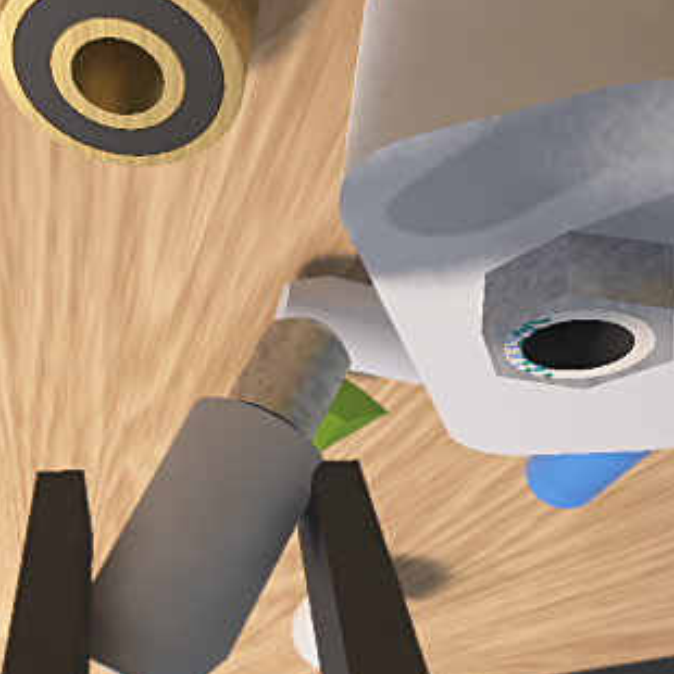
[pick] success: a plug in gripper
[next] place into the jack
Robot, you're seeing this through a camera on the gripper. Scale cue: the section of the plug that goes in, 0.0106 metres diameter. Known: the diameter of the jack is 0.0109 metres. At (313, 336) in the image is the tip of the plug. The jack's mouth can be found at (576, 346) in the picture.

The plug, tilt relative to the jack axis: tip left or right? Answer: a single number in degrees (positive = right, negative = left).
+18
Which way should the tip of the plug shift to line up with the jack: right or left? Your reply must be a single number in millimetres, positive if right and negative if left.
+27
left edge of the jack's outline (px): (521, 345)
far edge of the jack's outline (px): (567, 370)
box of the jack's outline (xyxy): [521, 318, 635, 370]
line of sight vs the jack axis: 60 degrees
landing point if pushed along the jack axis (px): (315, 321)
